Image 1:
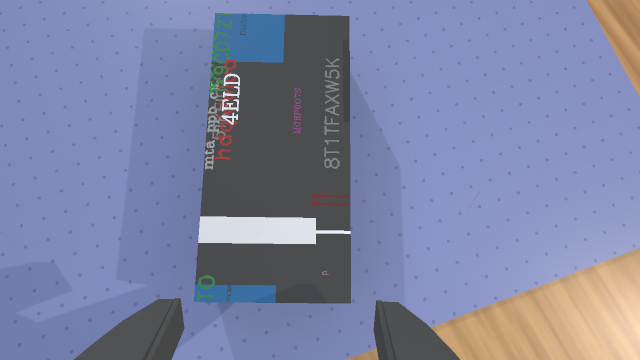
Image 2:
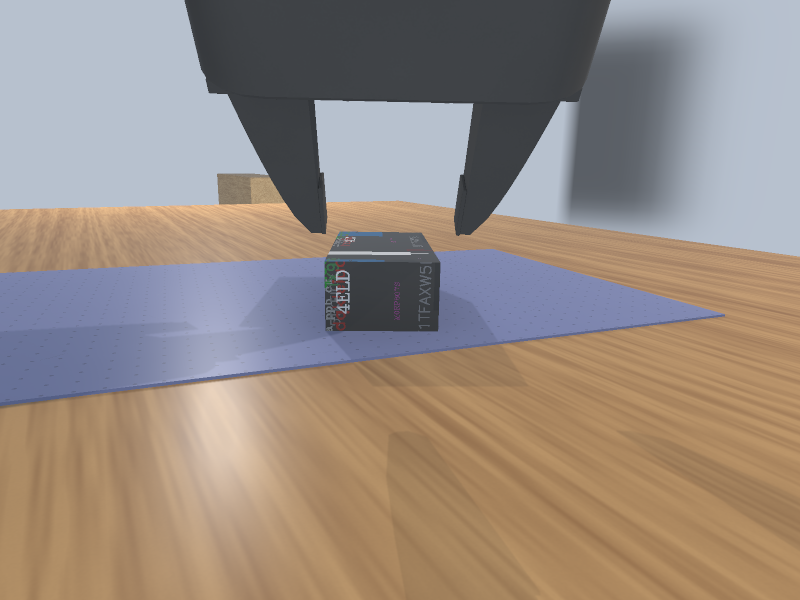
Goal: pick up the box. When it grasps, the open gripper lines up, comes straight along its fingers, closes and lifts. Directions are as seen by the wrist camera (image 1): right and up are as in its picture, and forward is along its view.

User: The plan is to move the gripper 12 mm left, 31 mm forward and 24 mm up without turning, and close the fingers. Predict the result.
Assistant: A finger hits the box on the way in.

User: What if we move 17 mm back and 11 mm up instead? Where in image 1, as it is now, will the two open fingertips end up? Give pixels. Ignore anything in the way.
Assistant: (162, 293) and (382, 296)

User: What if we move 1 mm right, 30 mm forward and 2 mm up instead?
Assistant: (210, 283) and (366, 285)
